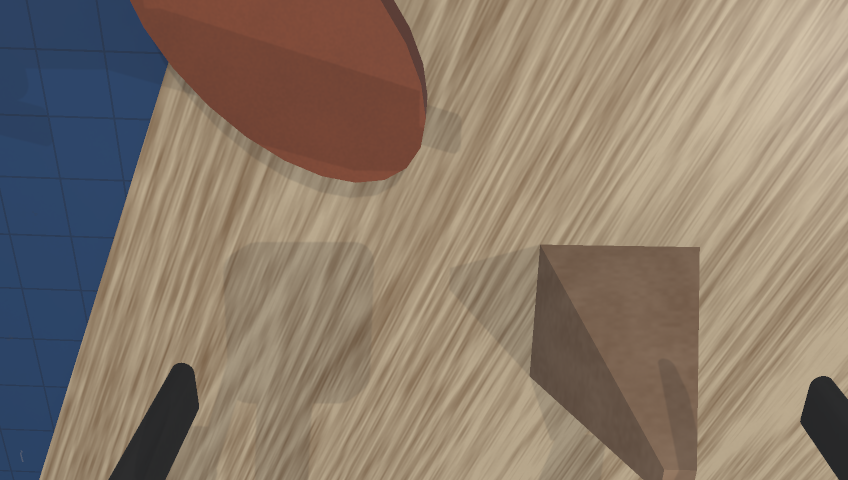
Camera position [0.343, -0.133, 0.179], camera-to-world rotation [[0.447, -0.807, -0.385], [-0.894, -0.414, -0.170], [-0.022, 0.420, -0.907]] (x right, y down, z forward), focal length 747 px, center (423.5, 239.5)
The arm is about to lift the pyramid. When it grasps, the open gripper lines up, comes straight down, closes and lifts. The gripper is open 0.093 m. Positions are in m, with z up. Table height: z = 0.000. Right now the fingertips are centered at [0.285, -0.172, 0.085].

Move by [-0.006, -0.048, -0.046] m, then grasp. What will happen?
It's held firmly, and lifts cleanly.

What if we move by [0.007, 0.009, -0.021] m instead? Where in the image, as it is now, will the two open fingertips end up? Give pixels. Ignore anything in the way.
[197, 266] and [732, 276]

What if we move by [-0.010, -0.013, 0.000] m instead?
[251, 463] and [827, 476]

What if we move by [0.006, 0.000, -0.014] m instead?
[234, 311] and [790, 321]
